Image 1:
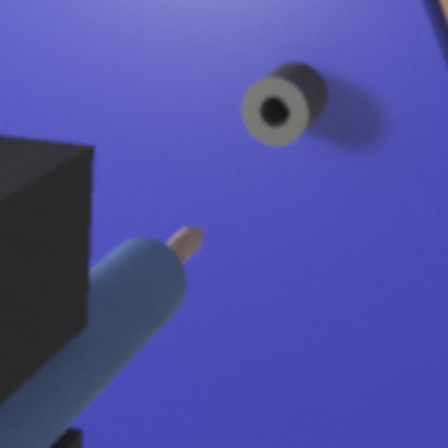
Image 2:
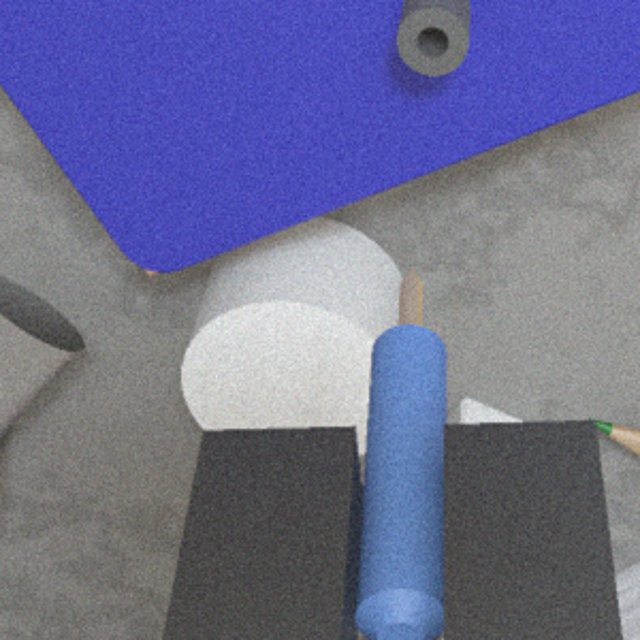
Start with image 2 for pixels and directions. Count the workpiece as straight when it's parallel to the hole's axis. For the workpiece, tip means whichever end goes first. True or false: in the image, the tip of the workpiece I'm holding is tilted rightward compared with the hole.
False

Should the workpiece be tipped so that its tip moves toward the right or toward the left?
Its tip should move toward the right.

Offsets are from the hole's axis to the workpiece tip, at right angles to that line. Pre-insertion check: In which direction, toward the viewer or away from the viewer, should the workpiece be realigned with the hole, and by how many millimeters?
Toward the viewer, 6 mm

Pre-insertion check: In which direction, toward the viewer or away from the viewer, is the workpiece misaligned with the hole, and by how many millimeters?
Away from the viewer, 6 mm
